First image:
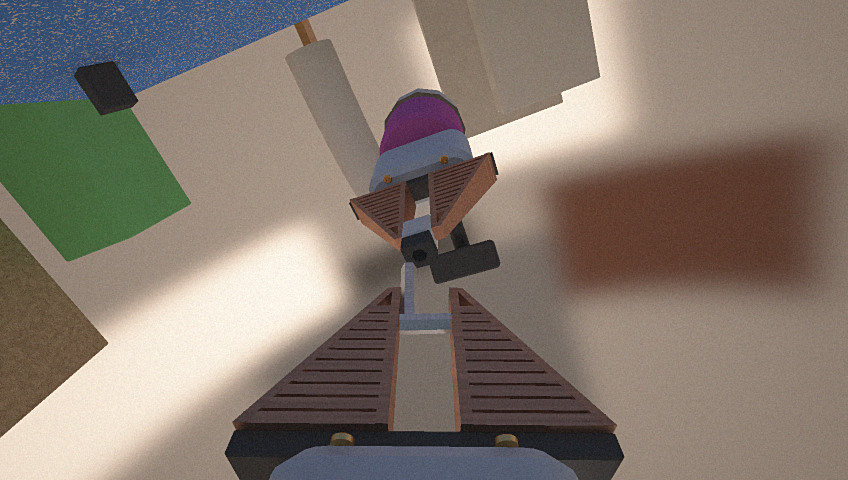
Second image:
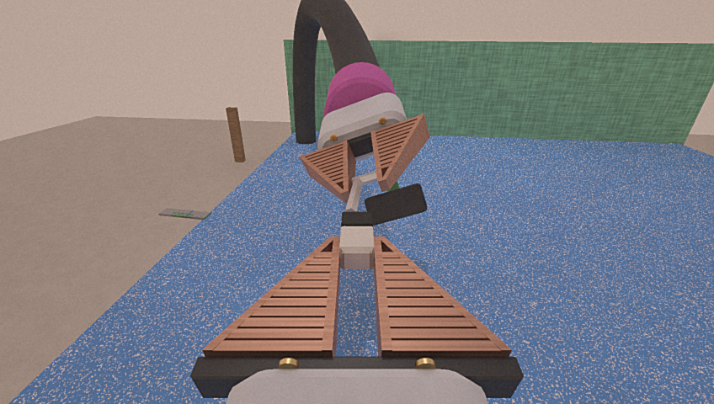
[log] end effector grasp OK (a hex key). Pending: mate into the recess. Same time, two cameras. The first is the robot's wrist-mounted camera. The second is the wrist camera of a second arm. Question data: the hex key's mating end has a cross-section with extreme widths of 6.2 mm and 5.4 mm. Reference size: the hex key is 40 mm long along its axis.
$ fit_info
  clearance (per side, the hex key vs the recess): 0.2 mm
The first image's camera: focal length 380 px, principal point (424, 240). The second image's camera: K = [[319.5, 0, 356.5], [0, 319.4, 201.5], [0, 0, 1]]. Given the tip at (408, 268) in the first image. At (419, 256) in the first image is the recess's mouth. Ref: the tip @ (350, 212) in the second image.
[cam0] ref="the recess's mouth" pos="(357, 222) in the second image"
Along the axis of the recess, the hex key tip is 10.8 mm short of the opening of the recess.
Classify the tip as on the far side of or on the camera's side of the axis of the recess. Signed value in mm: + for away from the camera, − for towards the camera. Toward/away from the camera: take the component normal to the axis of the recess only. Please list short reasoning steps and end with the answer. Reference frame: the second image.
The second image: tip at (350, 212), recess at (357, 222)
The first image: tip at (408, 268), recess at (419, 256)
Let g be the gap along the axis, d the offset away from the second image's camera, and s the offset to the right in the second image
s ≈ -3.0 mm
In the second image it looks 4.5 mm out along the axis: 0.63 g - 0.78 d - 0.01 s = 4.5
In the first image it looks -4.0 mm across the axis (right is positive): -0.4 d + 0.92 s = -4.0
Solving: g = 10.9 mm, d = 3.1 mm
Answer: +3.1
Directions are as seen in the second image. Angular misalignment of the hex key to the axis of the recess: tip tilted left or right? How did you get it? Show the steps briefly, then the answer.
Tip at (350, 212)
30 mm back along its center line: (357, 186)
If it were straight, that would be at (351, 180)
The difference has a component of 5.8 px right
At about 1.79 px/mm, that's 5.8 / 1.79 = 3.2 mm
Its tail end leans asin(3.2 / 30) = 6° that way, so its tip points left
Answer: Left
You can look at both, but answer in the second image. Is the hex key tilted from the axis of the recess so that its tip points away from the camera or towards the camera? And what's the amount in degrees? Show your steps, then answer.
Tip at (350, 212)
30 mm back along its center line: (357, 186)
If it were straight, that would be at (351, 180)
The difference has a component of 5.6 px away from the camera
At about 1.52 px/mm, that's 5.6 / 1.52 = 3.7 mm
Its tail end leans asin(3.7 / 30) = 7° that way, so its tip points towards the camera
Answer: Towards, 7 degrees
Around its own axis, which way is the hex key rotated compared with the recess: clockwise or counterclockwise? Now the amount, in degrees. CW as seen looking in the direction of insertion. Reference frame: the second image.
Clockwise, 20 degrees
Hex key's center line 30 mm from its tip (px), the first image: (409, 311)
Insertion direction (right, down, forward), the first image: [0.01, -0.54, 0.84]
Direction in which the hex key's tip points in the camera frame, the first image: [-0.04, -0.40, 0.91]
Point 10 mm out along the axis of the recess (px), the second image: (357, 208)
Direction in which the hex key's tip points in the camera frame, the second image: [-0.11, 0.47, -0.88]
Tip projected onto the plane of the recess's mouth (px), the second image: (350, 227)
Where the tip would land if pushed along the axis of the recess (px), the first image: (410, 252)
